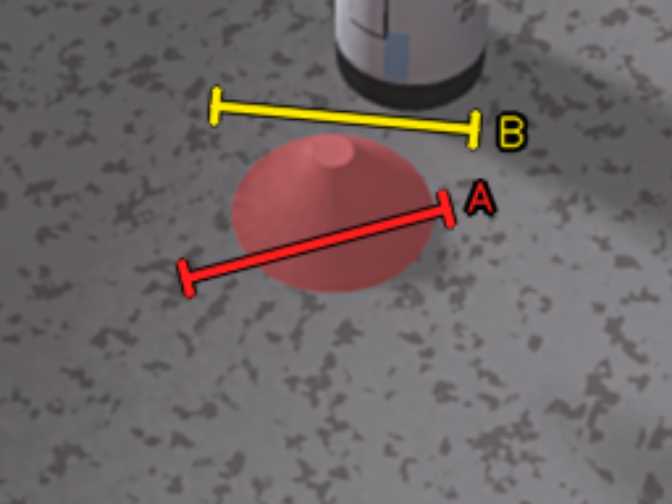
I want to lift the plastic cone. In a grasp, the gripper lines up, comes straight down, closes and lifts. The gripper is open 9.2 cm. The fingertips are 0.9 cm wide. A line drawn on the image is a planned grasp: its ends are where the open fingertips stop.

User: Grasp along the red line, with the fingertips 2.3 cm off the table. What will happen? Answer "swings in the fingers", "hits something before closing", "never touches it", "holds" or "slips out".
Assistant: never touches it
